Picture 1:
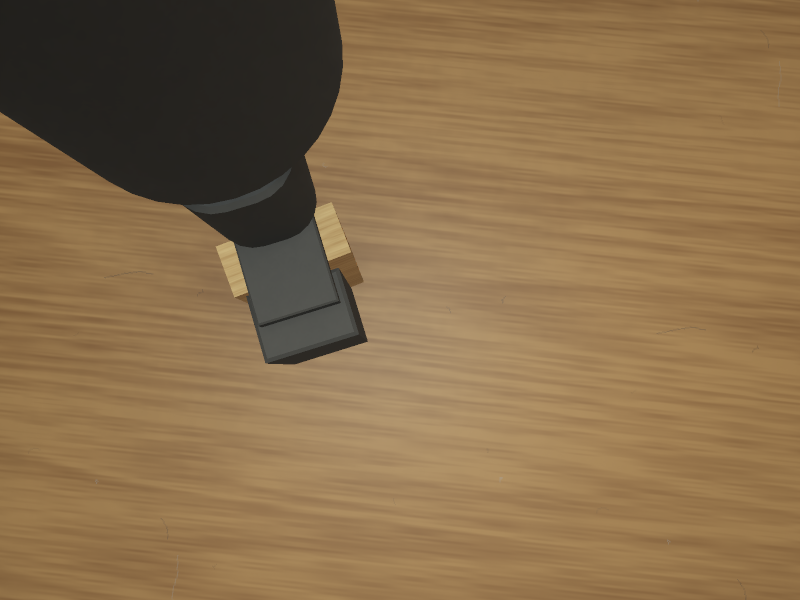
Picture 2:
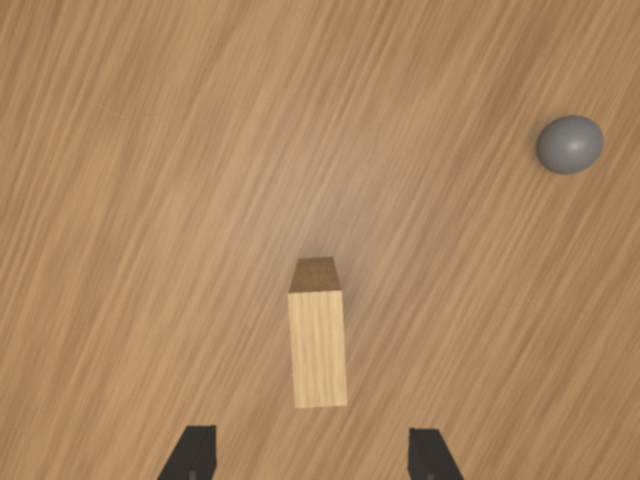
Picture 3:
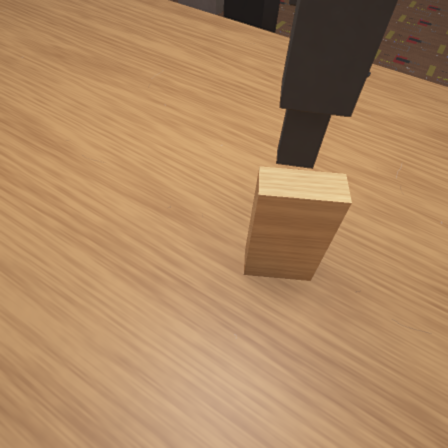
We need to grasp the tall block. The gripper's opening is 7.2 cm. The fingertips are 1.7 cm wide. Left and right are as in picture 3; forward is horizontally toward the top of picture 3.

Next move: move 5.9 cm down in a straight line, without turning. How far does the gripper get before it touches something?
All the way
